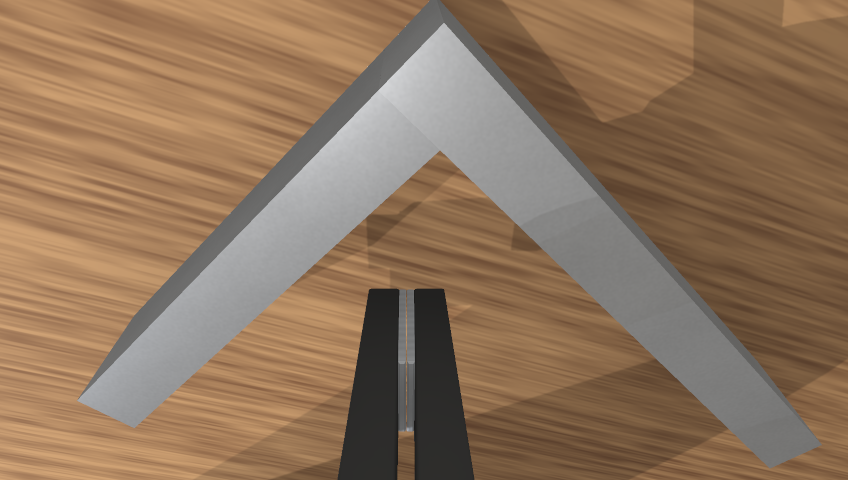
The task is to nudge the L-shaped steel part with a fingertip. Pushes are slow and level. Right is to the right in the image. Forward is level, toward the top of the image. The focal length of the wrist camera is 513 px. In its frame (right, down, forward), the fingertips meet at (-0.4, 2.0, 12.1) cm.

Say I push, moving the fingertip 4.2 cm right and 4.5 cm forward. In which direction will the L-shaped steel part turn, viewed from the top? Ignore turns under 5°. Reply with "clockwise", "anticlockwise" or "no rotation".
no rotation

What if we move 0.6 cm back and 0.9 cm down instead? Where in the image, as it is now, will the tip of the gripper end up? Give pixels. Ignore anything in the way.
(407, 315)

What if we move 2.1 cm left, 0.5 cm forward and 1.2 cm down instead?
(320, 274)

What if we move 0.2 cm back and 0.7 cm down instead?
(406, 311)

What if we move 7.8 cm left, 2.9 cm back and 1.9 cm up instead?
(71, 477)
